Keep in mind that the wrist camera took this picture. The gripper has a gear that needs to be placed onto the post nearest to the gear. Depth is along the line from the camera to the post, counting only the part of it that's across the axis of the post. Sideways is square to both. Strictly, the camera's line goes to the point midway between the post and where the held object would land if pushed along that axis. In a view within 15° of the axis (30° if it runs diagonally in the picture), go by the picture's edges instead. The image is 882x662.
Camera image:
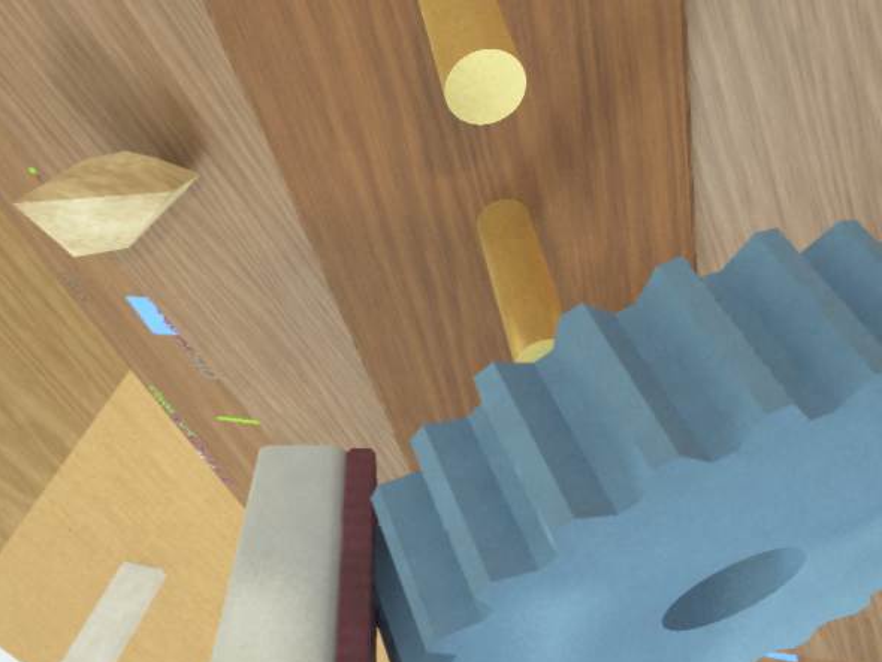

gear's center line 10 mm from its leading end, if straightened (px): (696, 566)
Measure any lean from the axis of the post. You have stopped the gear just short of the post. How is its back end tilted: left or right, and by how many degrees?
Right, 9.8°
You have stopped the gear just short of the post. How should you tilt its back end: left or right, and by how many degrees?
Left, 9.8°
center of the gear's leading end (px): (658, 466)
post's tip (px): (485, 88)
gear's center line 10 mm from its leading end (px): (719, 566)
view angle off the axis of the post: 31.0°
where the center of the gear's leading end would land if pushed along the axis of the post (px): (506, 69)
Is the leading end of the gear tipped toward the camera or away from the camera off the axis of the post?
toward
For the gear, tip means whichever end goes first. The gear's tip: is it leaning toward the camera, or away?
toward
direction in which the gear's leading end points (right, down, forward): [-0.32, -0.73, 0.60]
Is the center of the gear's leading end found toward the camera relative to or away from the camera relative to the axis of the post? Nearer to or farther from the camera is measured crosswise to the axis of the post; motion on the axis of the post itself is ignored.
toward
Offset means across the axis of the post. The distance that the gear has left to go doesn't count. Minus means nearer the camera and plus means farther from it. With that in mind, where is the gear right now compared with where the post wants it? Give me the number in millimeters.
-1.5 mm
